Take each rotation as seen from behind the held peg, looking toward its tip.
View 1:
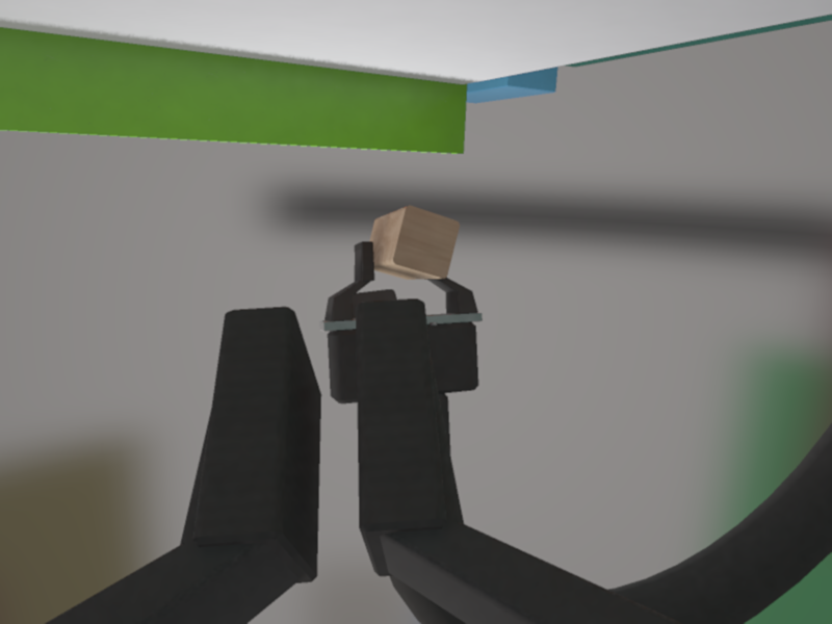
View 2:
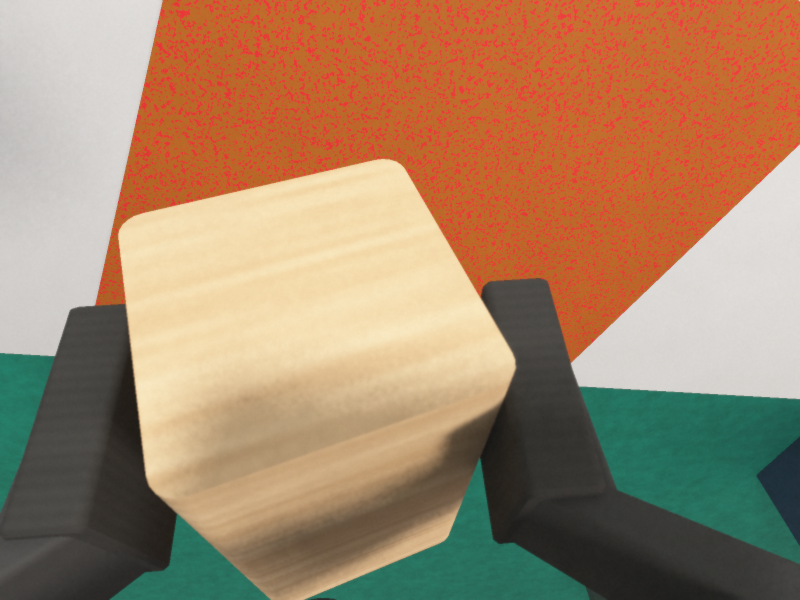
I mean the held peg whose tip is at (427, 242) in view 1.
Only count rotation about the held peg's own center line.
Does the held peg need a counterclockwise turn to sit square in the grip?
No
